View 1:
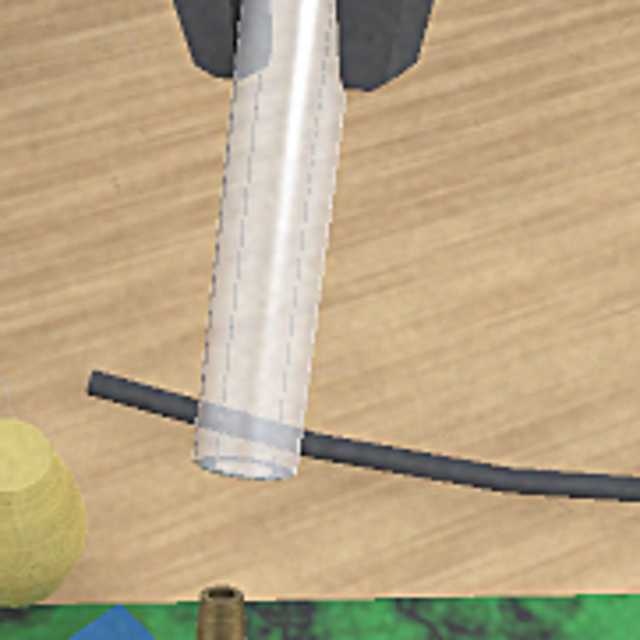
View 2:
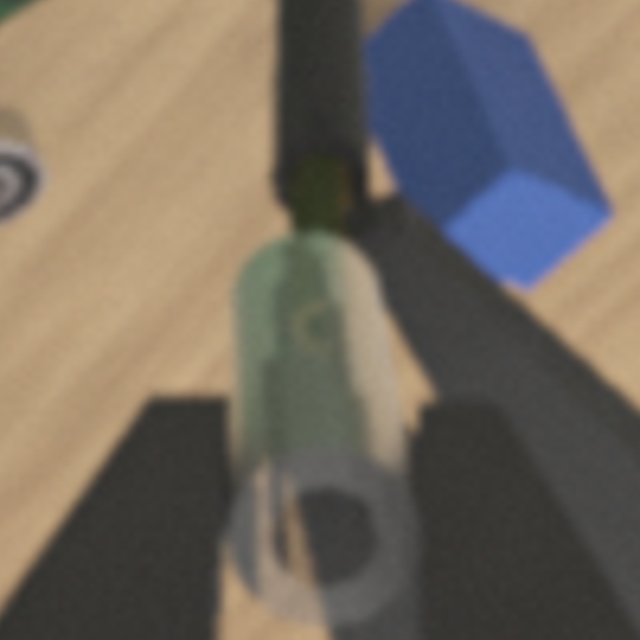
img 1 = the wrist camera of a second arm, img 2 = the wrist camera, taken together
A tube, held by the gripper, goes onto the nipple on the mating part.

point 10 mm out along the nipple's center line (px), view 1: [223, 495]
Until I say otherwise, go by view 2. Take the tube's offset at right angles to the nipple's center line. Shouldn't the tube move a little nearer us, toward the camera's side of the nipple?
No
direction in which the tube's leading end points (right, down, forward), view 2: [-0.10, -0.29, 0.95]
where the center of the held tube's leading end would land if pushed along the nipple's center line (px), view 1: [242, 566]
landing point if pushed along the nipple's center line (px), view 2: [305, 241]
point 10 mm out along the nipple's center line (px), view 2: [323, 391]
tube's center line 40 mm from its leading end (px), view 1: [298, 19]
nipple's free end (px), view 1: [221, 594]
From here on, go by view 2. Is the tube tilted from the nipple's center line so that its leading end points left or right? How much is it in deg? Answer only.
left, 1 degree
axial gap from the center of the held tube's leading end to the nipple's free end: 10.3 mm
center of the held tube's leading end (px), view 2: [304, 304]
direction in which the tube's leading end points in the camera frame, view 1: [-0.13, 0.93, 0.34]
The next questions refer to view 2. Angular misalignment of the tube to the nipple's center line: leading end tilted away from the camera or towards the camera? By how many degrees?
away, 9 degrees
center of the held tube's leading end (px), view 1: [244, 468]
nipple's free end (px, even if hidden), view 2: [322, 327]
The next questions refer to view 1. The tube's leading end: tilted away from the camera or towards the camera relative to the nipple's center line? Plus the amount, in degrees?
towards, 8 degrees
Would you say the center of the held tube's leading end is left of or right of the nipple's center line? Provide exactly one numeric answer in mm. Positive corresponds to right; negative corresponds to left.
2.0
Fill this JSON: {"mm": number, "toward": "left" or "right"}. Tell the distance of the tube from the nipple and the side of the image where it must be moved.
{"mm": 2.0, "toward": "left"}
